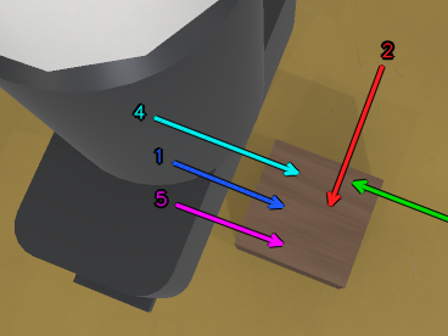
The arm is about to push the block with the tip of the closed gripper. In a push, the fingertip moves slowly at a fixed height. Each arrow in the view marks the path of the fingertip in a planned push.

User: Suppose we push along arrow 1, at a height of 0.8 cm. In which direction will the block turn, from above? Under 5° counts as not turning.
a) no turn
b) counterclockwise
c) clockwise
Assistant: a
